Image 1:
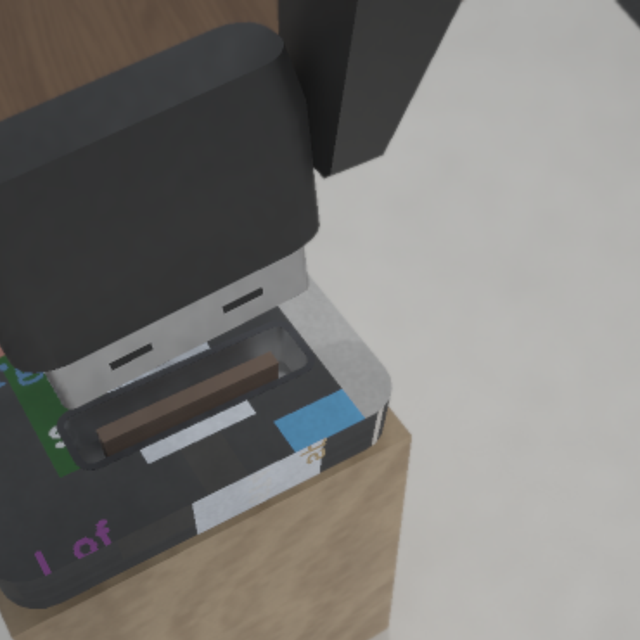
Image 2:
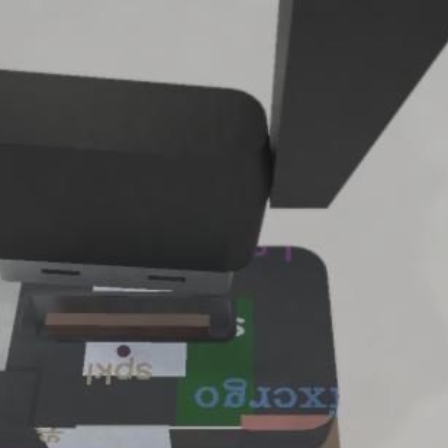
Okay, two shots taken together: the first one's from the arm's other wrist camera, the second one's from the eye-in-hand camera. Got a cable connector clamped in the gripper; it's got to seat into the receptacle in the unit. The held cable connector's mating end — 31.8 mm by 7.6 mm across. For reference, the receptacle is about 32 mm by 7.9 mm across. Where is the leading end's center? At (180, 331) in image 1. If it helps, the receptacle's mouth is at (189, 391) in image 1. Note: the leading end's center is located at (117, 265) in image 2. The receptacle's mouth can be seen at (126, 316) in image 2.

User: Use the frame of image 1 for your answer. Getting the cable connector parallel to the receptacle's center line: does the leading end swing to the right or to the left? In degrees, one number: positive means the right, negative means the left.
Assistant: -7.4

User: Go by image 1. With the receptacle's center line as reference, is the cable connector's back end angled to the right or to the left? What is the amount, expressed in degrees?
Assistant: 7.4 deg left

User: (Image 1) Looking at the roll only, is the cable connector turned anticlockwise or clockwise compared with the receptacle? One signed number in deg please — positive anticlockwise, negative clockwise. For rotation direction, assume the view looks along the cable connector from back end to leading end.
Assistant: 0.0

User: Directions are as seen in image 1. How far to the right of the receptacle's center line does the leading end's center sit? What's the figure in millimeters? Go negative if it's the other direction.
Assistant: 0

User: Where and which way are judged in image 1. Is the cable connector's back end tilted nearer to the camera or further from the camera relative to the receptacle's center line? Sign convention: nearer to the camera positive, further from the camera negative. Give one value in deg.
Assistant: -6.3
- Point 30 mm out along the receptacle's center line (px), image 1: (160, 195)
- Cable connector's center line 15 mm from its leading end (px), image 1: (144, 219)
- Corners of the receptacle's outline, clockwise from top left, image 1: (61, 421), (281, 323), (311, 363), (86, 467)
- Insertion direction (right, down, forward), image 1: [0.00, 0.47, 0.88]
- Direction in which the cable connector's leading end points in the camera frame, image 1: [0.14, 0.54, 0.83]
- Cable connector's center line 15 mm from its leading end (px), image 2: (109, 191)
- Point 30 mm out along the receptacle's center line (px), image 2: (95, 150)
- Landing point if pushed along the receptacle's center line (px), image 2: (126, 316)
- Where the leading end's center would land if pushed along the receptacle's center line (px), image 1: (189, 391)
